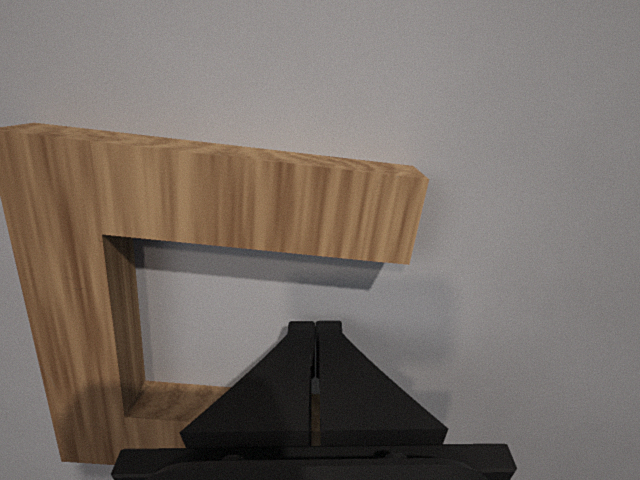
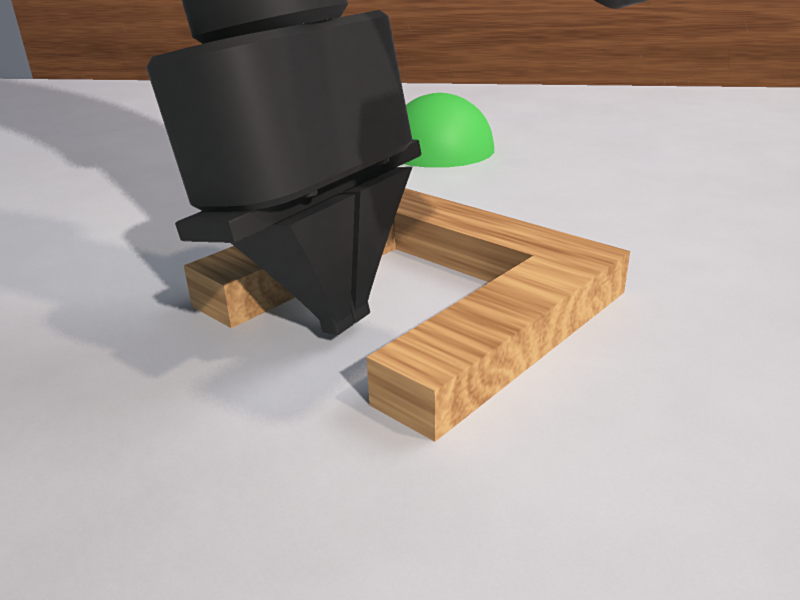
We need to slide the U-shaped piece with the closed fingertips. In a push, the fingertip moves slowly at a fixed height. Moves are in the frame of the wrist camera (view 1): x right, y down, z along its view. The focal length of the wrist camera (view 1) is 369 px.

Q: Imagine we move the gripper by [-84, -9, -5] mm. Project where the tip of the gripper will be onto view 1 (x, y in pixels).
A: [61, 303]

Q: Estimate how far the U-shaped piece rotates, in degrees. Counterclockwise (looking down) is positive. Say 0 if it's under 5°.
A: 0

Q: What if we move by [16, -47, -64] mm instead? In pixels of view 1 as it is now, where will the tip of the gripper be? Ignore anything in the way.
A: [403, 140]

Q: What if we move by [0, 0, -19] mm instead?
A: [314, 343]
